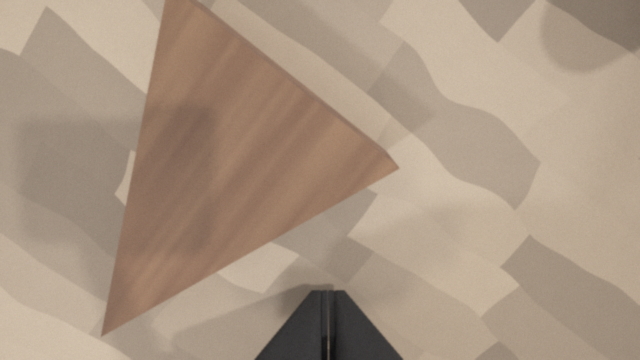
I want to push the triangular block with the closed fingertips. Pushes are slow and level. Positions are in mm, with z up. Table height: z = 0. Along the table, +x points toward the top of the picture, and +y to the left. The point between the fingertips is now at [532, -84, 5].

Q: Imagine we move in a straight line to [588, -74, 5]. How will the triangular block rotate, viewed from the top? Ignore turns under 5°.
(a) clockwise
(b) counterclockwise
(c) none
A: b

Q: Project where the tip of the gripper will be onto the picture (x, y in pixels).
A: [299, 154]

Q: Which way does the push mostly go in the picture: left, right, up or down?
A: up

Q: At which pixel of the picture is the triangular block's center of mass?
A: [230, 166]
